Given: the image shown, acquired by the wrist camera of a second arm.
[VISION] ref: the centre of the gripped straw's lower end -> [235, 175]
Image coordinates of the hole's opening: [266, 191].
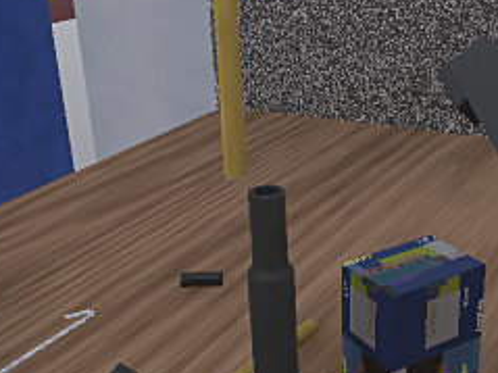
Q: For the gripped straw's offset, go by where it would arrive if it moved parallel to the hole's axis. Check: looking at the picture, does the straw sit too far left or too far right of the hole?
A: Too far left
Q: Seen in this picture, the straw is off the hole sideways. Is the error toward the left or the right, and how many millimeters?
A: Toward the left, 12 mm
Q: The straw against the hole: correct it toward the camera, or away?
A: toward the camera
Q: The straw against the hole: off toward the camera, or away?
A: away
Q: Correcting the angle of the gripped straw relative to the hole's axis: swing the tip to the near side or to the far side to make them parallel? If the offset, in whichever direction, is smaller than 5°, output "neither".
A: neither
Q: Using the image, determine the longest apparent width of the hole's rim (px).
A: 25
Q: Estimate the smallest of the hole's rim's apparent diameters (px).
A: 9
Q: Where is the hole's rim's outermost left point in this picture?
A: [253, 192]
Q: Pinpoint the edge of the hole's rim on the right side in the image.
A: [279, 190]
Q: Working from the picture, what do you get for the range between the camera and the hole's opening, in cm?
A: 28.7 cm
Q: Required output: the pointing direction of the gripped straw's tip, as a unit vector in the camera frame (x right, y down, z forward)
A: [0.04, 0.93, 0.35]
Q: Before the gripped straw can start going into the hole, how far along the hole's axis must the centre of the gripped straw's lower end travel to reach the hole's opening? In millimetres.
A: 5 mm
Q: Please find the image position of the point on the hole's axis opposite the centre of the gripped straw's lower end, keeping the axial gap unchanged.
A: [265, 180]
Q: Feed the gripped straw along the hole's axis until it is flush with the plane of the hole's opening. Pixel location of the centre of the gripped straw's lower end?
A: [236, 186]
